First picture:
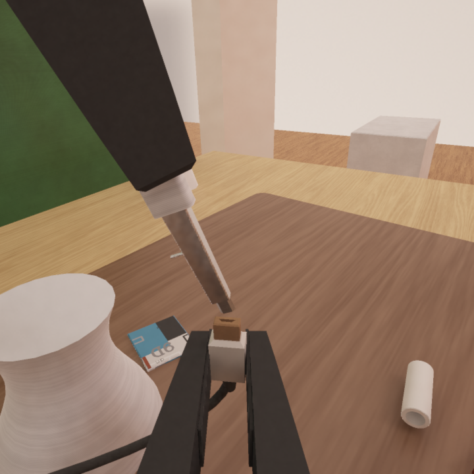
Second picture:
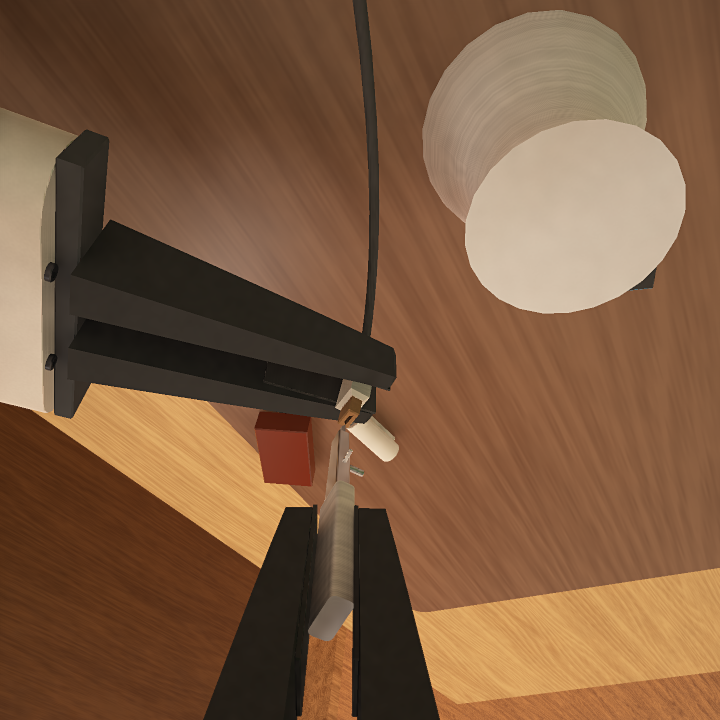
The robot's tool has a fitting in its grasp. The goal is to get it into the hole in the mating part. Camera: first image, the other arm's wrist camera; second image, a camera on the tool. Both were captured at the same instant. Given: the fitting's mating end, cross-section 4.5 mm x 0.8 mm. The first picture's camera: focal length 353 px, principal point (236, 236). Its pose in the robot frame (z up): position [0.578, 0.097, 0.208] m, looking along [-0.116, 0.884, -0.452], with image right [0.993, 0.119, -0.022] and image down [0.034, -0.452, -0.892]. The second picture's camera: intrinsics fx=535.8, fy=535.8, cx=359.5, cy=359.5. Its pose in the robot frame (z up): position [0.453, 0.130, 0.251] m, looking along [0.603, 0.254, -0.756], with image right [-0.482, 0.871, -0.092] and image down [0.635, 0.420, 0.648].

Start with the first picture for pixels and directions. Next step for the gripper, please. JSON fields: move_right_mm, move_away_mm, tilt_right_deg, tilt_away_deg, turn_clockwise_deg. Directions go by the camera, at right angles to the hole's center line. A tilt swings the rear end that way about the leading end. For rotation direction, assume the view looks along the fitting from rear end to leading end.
{"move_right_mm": -0.4, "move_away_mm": 1.3, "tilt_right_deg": 20, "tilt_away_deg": -3, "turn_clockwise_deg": 3}
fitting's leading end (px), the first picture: (228, 311)
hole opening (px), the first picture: (226, 320)
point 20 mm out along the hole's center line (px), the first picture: (224, 263)
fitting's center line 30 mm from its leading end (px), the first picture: (181, 222)
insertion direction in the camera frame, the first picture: [0.02, 0.86, 0.51]
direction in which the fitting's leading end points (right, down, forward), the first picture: [0.36, 0.81, 0.45]
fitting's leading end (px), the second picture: (340, 429)
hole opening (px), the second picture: (348, 419)
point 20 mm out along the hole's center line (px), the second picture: (335, 471)
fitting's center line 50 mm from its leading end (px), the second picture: (334, 546)
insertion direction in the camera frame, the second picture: [0.16, -0.63, 0.76]
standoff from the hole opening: 4.5 mm
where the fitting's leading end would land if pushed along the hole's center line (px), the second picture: (343, 419)
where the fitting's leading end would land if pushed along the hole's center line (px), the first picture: (228, 323)
